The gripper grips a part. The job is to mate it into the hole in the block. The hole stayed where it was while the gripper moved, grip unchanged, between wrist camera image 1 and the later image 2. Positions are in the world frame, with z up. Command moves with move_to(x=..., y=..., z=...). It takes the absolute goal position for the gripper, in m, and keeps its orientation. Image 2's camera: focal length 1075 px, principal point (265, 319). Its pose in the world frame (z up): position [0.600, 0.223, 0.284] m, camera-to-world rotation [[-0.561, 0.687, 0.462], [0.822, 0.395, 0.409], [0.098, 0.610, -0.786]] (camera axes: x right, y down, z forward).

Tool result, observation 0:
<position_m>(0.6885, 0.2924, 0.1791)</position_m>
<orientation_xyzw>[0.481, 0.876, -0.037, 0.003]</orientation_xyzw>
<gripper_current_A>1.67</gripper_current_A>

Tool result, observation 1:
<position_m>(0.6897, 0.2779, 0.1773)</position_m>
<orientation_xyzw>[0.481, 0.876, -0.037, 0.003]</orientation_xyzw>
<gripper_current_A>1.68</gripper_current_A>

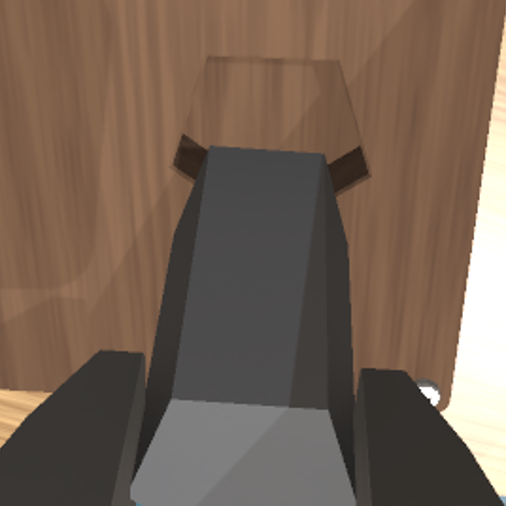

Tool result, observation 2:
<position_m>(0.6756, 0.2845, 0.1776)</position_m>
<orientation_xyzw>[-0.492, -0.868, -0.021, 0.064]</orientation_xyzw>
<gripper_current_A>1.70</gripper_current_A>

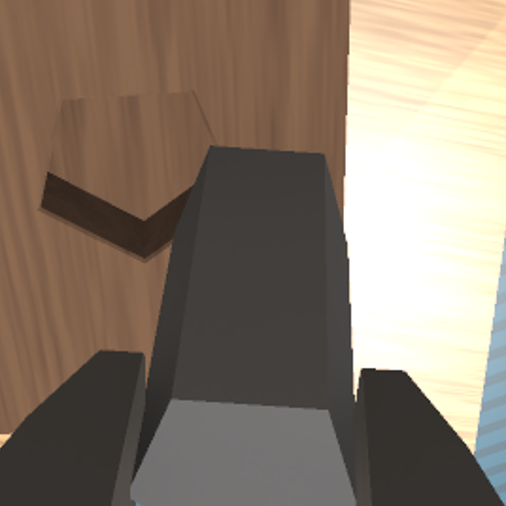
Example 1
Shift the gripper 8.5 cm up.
move_to(x=0.6756, y=0.2845, z=0.2626)
